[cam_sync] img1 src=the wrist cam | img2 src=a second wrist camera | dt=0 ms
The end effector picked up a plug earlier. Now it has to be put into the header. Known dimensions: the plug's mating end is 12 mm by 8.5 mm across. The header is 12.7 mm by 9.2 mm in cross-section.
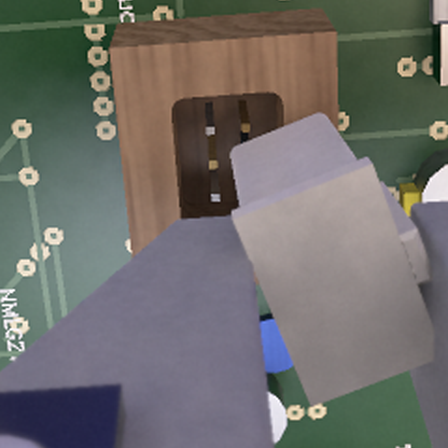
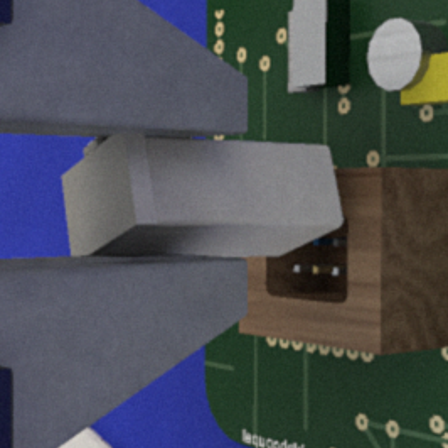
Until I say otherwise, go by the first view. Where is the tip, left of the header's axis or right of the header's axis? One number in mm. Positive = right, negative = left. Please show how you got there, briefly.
Tip at (301, 195), header at (231, 169)
Gap along the axis ≈ 2.2 mm
Pushed straight in, it lands at (299, 186)
Its miss has a component of 63.5 px right
Scale that way ≈ 11.89 px/mm
Offset = 63.5 / 11.89 = 5.3 mm
Answer: 5.3

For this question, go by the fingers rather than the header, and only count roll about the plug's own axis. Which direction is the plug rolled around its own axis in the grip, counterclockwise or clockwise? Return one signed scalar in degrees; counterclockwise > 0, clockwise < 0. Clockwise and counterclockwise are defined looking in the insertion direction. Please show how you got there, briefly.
Across its tip, its midline runs from (254, 214) to (350, 176)
Square in the fingers, that would run from (250, 199) to (353, 191)
So it's rolled about 18° counterclockwise
Answer: 18

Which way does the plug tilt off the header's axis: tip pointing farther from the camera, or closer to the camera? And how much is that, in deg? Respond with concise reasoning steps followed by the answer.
If it were straight, the plug would be seen about 21° from end-on
It's seen about 16° from end-on
Its rear end leans 21 - 16 = 5° closer to the camera, so its tip points farther from the camera
Answer: 5° farther

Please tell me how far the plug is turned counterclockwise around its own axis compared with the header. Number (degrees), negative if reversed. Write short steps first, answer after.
Across its tip, its midline runs from (254, 214) to (350, 176)
Matched to the header, that would run from (250, 199) to (353, 191)
So it's rolled about 18° counterclockwise
Answer: 18

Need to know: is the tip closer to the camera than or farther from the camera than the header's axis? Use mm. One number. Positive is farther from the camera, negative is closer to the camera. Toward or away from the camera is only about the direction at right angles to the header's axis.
2.7

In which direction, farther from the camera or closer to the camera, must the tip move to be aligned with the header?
Closer
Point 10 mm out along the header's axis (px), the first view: (235, 210)
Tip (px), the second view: (303, 202)
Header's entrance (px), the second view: (305, 256)
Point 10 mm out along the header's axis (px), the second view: (231, 258)
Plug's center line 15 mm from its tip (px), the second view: (177, 200)
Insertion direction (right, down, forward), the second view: [0.81, 0.01, 0.59]
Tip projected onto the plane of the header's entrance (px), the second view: (318, 202)
